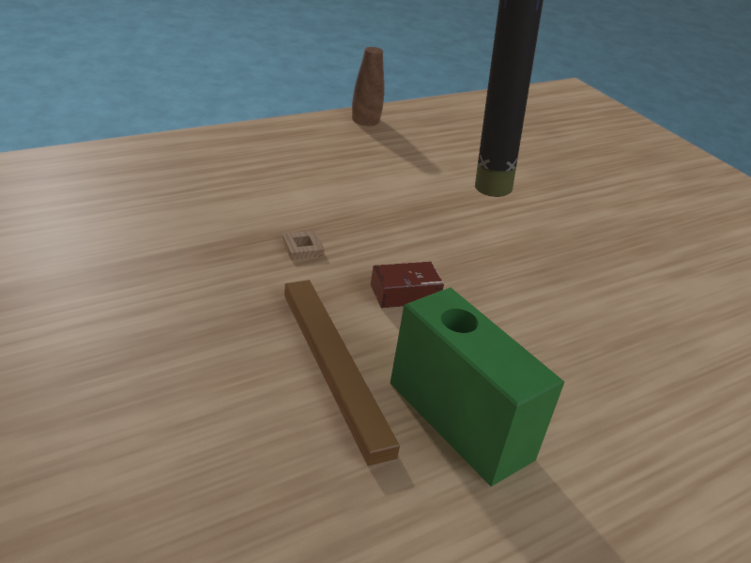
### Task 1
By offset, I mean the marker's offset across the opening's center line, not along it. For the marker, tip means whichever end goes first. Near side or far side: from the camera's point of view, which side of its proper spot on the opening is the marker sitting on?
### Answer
Far side
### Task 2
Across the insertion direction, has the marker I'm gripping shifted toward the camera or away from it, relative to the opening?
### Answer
It has shifted away from the camera.
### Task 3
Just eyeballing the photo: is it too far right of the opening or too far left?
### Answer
It's too far right.
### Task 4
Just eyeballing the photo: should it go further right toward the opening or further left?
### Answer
It should go further left.
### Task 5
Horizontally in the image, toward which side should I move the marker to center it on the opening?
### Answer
The left.
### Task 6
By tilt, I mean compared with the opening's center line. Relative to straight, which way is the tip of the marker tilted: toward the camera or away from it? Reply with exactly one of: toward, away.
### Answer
toward
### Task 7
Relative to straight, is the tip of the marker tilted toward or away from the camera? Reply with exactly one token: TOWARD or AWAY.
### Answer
TOWARD
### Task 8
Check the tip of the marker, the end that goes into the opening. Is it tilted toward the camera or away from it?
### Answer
Toward the camera
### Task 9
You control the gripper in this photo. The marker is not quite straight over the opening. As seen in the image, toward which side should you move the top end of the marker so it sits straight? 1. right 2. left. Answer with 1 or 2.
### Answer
1
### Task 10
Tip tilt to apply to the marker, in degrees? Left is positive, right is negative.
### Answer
+5°
